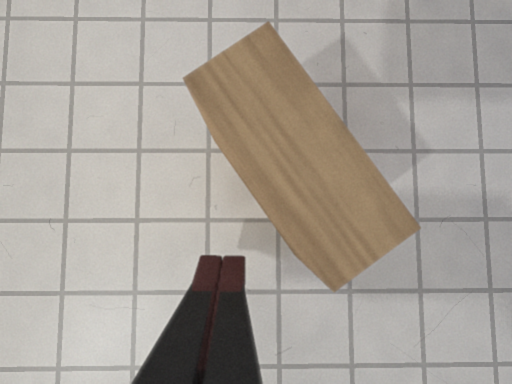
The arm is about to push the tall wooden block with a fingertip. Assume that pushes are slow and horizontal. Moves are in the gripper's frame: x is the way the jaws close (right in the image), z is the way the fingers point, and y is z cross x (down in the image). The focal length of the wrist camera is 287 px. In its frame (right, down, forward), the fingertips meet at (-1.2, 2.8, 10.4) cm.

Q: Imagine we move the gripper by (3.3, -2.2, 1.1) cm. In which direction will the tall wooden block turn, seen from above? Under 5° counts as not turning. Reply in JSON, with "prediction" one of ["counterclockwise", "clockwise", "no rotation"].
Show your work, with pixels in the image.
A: The push goes from (223, 268) to (313, 203).
In the image, it goes mostly right.
The center of mass is at (285, 171). Projected to the push's height, it's at (282, 174).
The push's line passes below the center of mass.
Pushing right, below the center of mass, turns it counterclockwise.
Answer: {"prediction": "counterclockwise"}

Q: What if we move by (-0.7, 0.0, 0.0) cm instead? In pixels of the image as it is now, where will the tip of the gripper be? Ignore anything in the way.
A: (202, 268)
